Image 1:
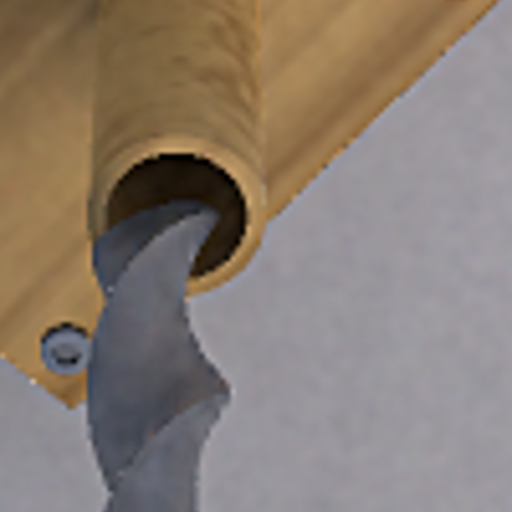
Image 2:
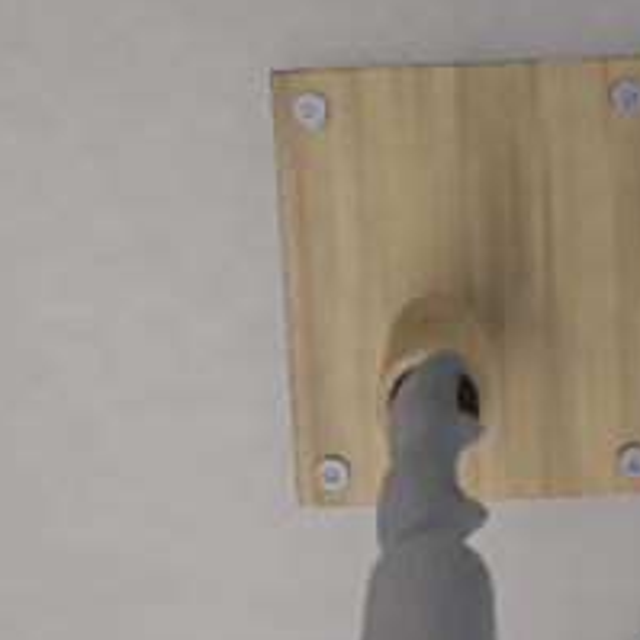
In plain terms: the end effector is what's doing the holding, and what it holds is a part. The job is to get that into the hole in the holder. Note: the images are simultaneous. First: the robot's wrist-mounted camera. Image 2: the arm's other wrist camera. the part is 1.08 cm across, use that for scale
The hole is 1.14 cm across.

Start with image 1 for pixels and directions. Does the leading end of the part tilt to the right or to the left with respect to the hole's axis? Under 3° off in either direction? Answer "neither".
neither
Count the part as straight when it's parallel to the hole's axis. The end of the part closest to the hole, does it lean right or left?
It leans left.
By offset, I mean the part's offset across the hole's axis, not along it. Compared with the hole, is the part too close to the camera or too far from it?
Too far
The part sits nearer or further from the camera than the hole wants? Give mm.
Further, 1.5 mm.
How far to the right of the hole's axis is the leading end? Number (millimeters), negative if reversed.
-1.8
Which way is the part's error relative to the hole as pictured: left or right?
Left
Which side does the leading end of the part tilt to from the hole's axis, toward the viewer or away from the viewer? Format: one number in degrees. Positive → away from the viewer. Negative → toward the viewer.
+2
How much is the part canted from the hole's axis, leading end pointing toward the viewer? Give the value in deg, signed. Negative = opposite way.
-2
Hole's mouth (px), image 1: [176, 217]
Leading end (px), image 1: [153, 236]
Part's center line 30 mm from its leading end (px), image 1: [160, 438]
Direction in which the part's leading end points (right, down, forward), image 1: [0.00, -0.68, 0.74]
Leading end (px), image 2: [436, 389]
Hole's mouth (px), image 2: [434, 407]
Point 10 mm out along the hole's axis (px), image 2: [433, 427]
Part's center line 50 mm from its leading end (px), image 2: [432, 537]
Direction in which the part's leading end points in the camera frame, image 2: [-0.01, -0.25, 0.97]
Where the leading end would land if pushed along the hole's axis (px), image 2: [436, 388]
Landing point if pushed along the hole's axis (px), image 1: [153, 234]
